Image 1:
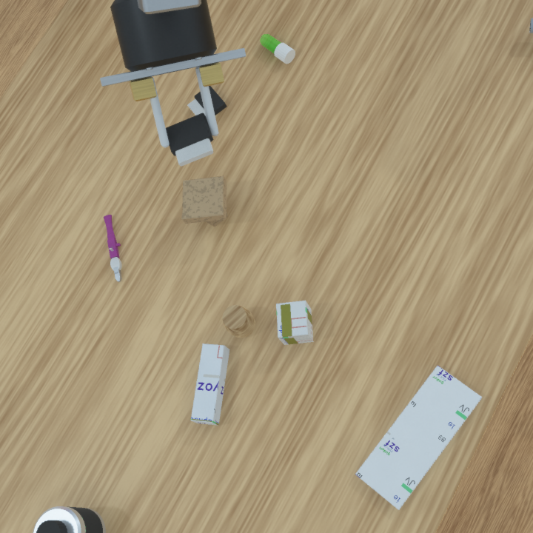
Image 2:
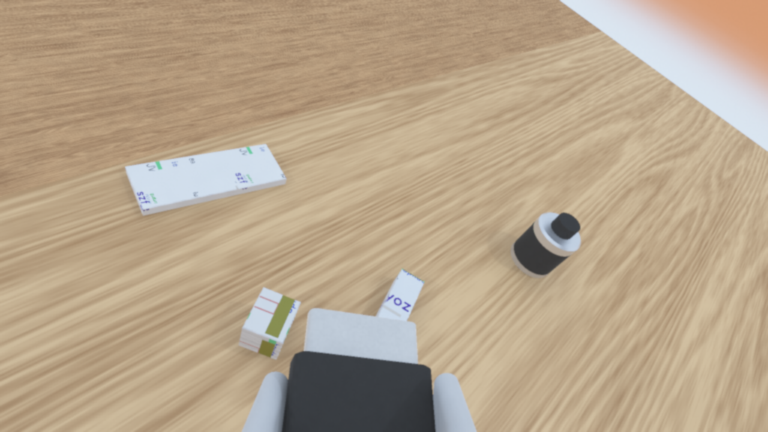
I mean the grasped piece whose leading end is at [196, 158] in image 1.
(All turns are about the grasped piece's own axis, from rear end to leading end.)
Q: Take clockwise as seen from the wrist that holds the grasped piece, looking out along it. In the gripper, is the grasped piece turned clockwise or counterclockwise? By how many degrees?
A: clockwise, 16°
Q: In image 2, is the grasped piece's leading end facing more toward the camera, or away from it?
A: away
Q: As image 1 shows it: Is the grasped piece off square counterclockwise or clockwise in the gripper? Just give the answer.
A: counterclockwise
